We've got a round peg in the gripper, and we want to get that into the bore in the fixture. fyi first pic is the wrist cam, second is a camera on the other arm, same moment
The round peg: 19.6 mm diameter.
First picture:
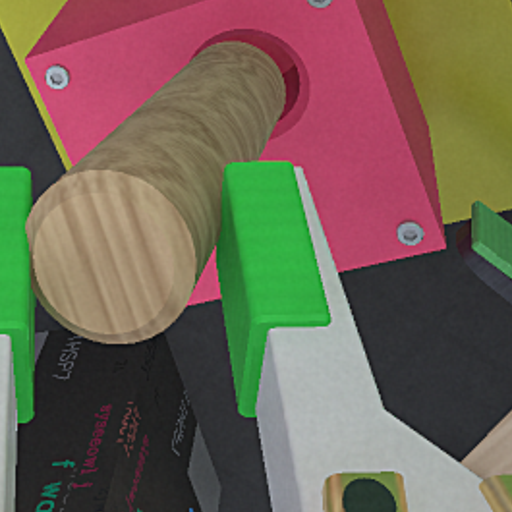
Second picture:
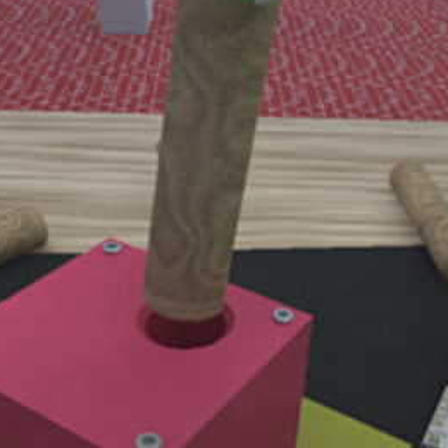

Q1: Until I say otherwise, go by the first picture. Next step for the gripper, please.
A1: Swing the round peg's rear end 5 deg right and 12 deg to the far side, pivoting on its tip. Shift the round peg 2.0 mm right. Then guide it straight in.
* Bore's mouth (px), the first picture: [246, 86]
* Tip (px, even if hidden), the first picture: [234, 90]
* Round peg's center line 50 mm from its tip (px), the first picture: [184, 156]
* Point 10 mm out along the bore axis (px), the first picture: [241, 108]
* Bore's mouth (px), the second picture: [185, 318]
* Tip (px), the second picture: [181, 307]
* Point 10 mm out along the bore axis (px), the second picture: [184, 283]
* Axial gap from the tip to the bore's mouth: 2.1 mm
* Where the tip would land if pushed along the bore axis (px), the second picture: [181, 314]
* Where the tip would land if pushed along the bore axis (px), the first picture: [236, 85]
